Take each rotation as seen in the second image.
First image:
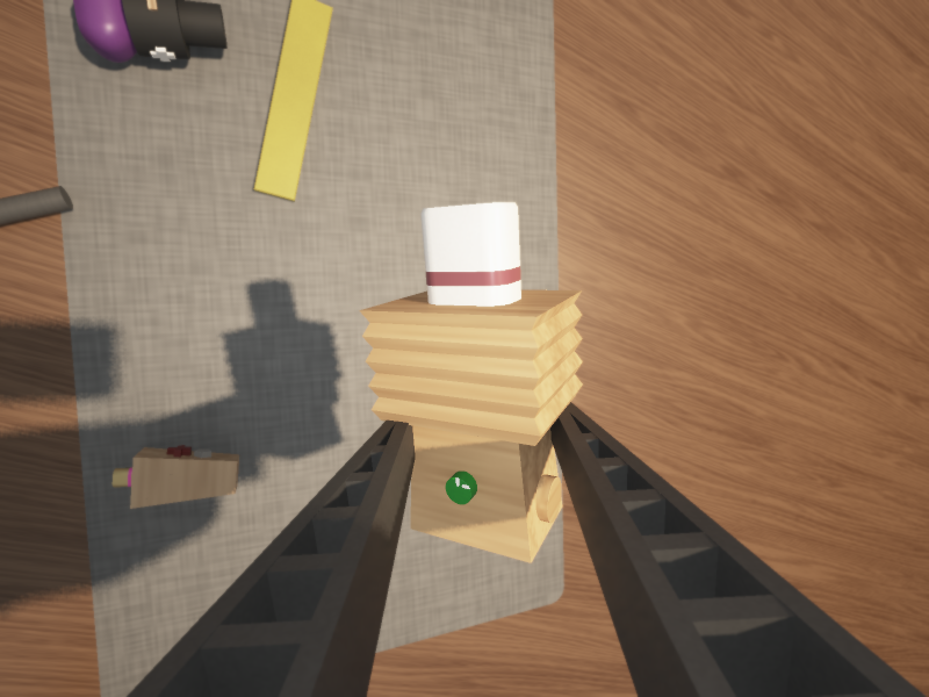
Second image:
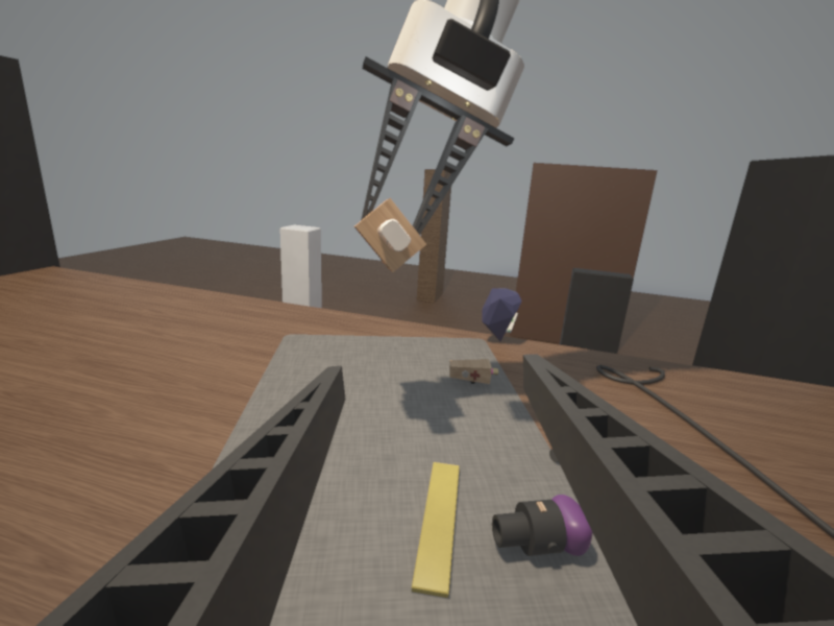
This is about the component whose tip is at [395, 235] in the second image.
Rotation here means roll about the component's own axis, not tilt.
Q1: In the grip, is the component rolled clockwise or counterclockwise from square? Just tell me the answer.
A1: clockwise
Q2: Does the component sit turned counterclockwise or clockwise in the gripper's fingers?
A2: clockwise
